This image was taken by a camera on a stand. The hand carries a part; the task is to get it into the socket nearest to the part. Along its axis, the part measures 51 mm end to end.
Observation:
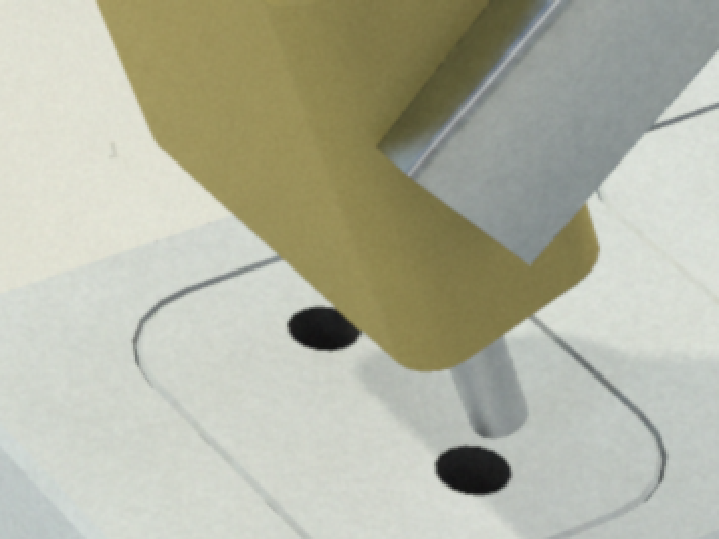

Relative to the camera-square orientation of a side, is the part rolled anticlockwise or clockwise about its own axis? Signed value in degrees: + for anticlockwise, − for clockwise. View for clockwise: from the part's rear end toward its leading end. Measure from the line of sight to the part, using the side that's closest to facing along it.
20
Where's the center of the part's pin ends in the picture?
(428, 355)
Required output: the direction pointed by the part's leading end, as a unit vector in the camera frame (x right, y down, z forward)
[0.29, 0.61, 0.74]
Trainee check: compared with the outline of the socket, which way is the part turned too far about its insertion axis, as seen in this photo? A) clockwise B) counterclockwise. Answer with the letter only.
A
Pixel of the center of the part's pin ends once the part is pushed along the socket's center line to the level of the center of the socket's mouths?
(424, 384)
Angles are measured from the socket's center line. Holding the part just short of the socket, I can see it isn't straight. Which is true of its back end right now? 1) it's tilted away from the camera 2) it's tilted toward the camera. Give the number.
2
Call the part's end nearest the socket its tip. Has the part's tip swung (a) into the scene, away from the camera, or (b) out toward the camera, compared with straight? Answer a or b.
a
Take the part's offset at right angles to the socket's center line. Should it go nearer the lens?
Yes
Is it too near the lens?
No
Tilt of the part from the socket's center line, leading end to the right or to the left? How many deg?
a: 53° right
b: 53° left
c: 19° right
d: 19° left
c
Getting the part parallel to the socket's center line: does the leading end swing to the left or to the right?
left
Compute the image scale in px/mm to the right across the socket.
13.6
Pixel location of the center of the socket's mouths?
(397, 398)
